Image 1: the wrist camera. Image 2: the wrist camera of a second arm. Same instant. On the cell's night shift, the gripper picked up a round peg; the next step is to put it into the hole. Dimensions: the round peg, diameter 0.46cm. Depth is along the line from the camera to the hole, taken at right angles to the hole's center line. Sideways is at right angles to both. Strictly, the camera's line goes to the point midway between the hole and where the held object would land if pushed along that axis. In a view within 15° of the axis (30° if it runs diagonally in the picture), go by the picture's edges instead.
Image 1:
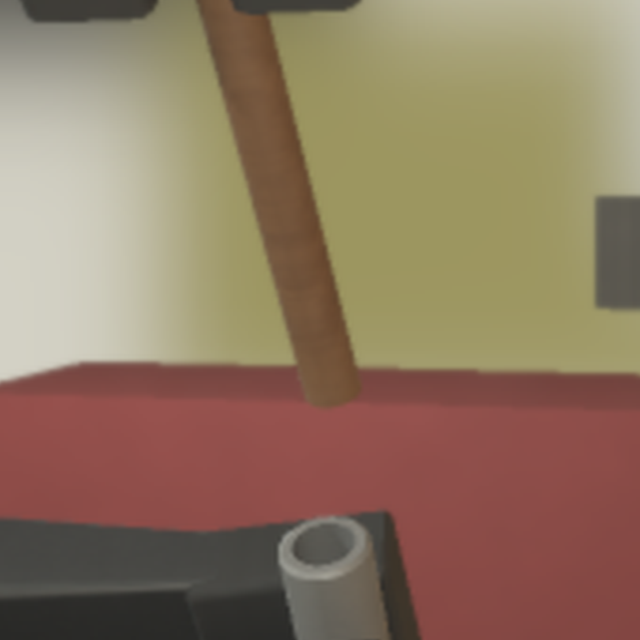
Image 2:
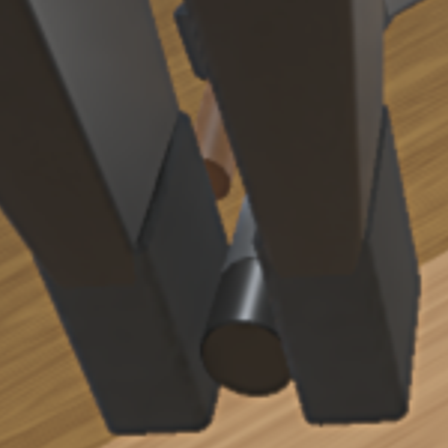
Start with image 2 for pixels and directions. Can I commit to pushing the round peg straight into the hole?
Not yet. Swing the round peg's tail end 3° to the far side, pivoting on its tip. Shift the round peg 7.4 mm right and 5.6 mm to the near side. Then slide it straight in.
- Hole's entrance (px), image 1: (324,544)
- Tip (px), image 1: (333,390)
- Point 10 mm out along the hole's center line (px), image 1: (303,446)
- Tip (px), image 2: (206,180)
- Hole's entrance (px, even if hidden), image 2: (287,206)
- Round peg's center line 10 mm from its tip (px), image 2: (221,124)
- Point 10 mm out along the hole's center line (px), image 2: (301,152)
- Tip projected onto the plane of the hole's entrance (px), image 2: (190,225)
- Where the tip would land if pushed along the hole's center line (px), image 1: (348,469)
